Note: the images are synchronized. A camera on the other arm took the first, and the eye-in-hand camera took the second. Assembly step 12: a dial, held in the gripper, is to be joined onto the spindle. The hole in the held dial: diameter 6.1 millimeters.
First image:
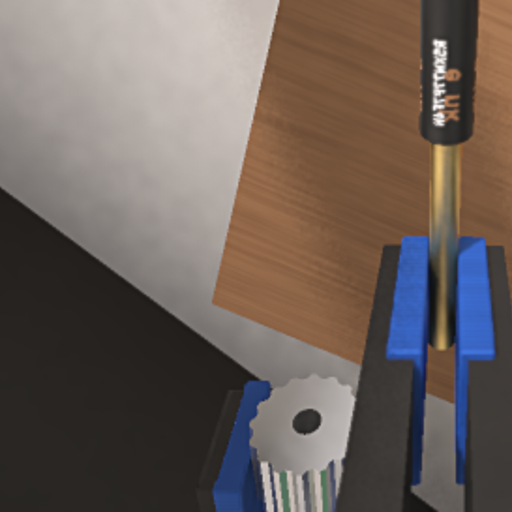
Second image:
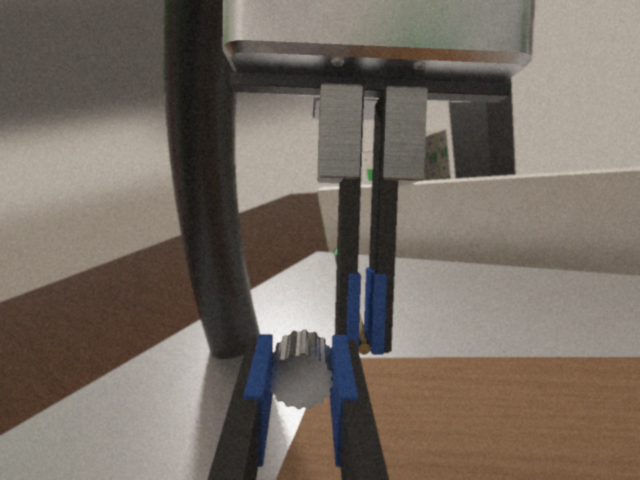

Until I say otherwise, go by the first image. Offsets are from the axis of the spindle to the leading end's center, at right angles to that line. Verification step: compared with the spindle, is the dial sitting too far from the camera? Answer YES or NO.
NO

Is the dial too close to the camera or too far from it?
Too close

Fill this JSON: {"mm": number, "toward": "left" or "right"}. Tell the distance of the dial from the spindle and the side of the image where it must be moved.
{"mm": 28.9, "toward": "right"}

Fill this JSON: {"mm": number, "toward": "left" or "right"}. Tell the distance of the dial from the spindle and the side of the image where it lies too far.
{"mm": 28.9, "toward": "left"}

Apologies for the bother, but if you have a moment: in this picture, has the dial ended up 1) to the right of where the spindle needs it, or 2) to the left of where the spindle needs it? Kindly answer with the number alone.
2
